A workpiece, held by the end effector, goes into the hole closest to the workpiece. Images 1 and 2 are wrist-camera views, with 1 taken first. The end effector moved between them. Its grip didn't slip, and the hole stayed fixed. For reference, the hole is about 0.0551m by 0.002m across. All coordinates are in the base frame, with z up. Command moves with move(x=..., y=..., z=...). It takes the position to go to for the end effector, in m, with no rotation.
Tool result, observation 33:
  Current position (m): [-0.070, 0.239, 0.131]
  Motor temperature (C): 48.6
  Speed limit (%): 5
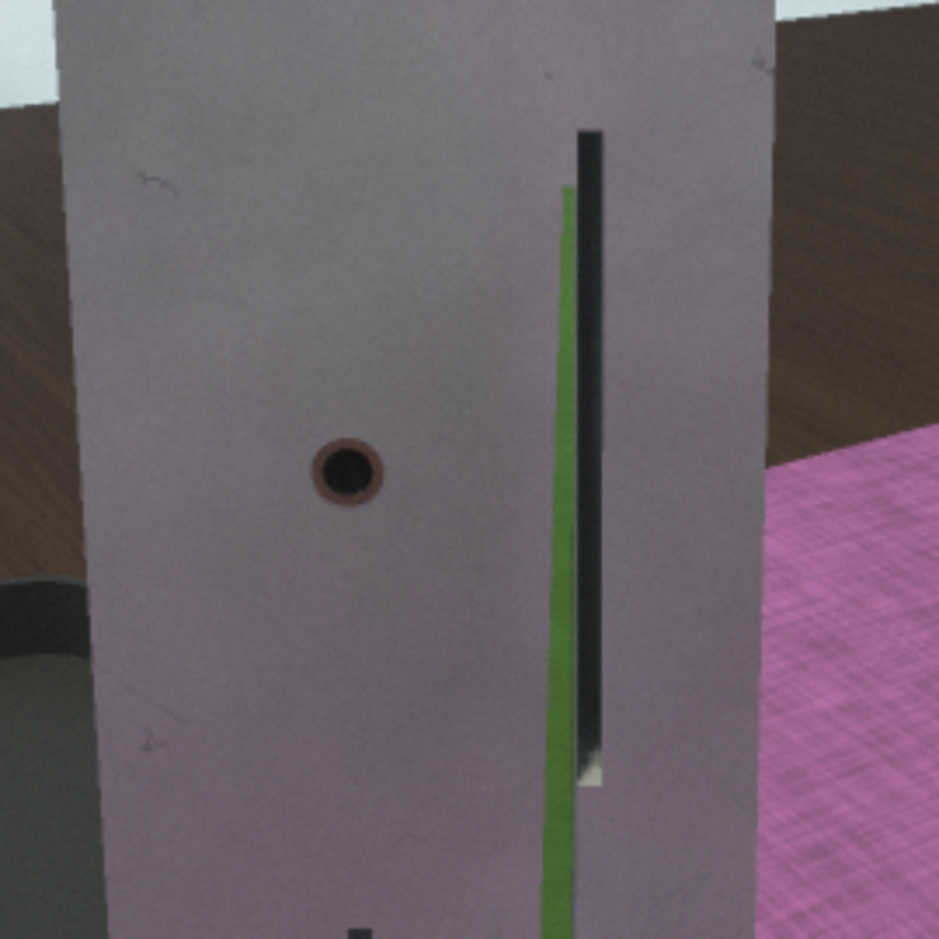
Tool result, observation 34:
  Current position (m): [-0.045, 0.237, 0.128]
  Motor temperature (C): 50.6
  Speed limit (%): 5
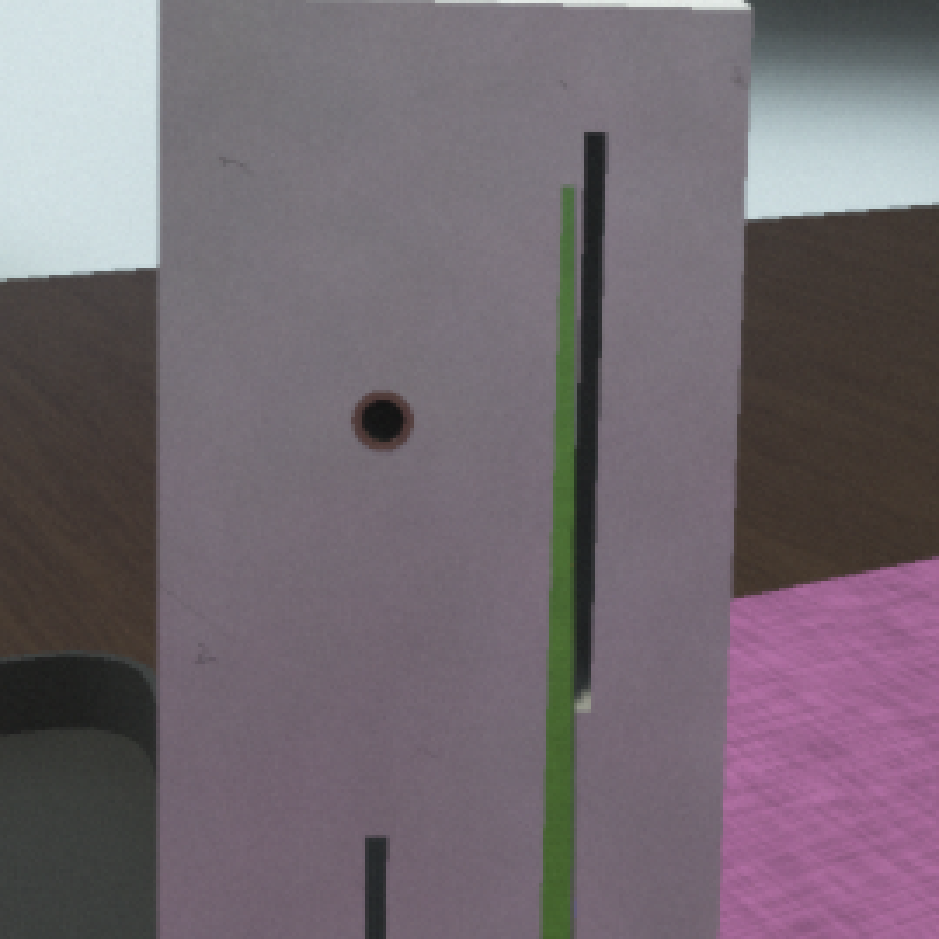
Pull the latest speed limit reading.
5%
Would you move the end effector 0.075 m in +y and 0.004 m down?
move(x=-0.045, y=0.312, z=0.124)
